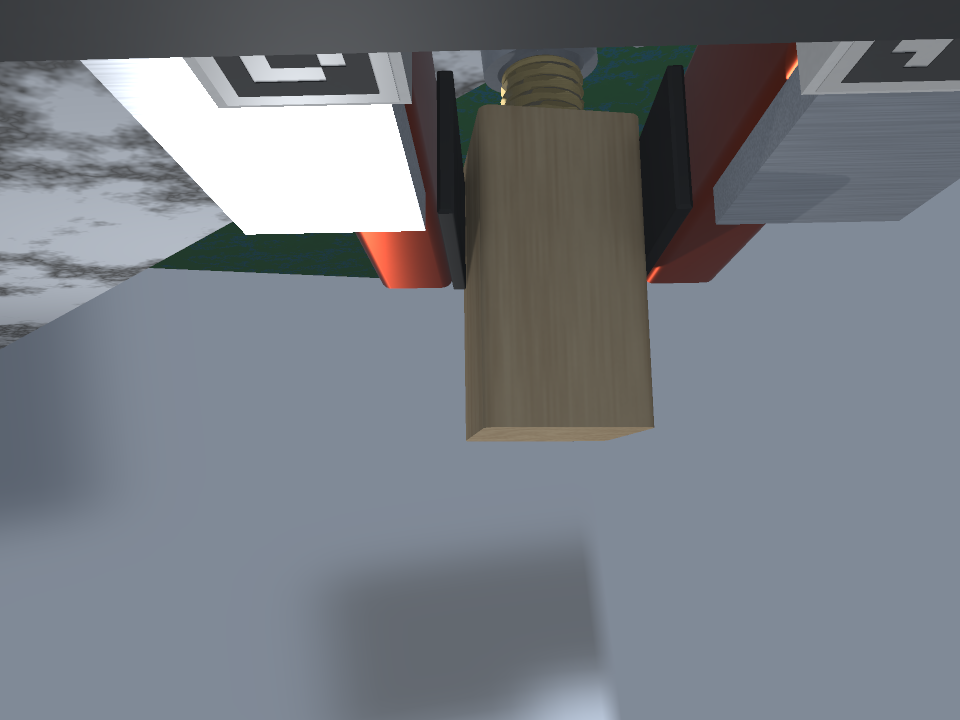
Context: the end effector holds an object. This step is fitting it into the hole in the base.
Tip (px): (541, 77)
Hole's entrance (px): (540, 70)
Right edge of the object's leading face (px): (579, 73)
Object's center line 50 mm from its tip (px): (549, 330)
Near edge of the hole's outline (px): (538, 50)
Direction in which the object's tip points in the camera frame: [-0.02, -0.98, 0.17]
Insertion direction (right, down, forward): [-0.12, -0.99, 0.04]
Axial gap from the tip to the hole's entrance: 1.4 mm
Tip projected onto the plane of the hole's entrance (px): (540, 70)
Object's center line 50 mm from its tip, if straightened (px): (574, 334)
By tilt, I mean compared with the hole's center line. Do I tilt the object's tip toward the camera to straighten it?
Yes.
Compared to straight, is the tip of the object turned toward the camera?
No
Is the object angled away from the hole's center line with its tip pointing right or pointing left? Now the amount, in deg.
Right, 5 degrees
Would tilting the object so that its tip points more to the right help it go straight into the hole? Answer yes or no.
no
